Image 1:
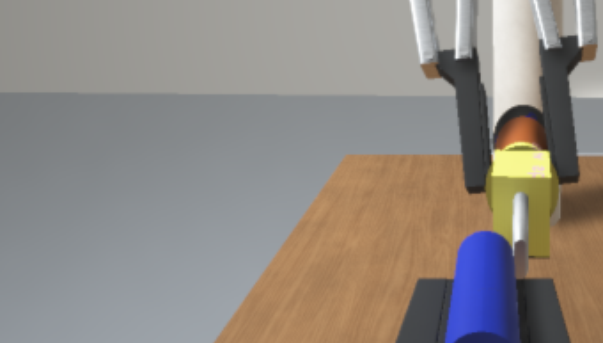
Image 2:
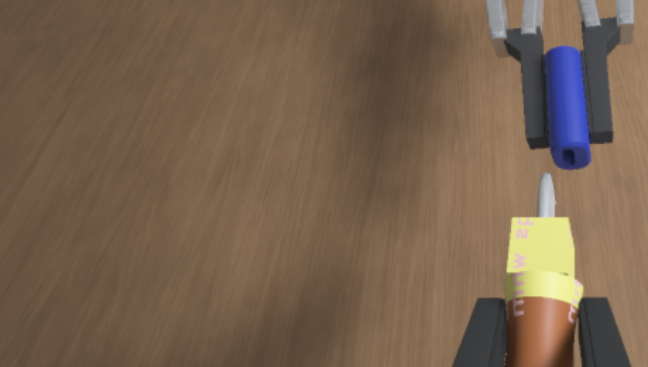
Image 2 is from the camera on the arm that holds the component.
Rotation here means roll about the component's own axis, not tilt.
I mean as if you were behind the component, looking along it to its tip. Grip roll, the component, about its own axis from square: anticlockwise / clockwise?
anticlockwise
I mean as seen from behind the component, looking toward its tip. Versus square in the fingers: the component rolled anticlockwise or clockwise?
anticlockwise
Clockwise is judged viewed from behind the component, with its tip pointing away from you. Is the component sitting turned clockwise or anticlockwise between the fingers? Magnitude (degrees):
6° anticlockwise
